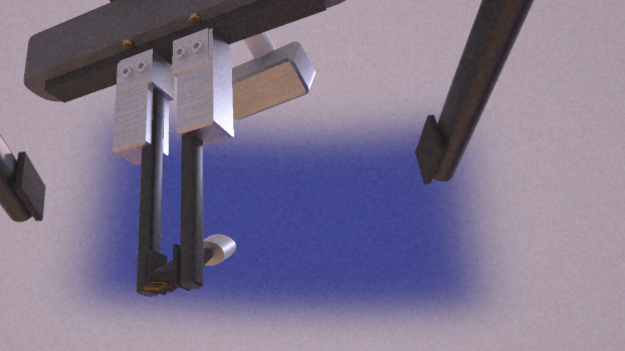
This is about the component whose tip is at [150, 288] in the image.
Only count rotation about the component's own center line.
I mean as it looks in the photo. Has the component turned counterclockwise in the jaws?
No

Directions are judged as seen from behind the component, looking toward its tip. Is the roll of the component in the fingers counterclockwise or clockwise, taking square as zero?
Counterclockwise
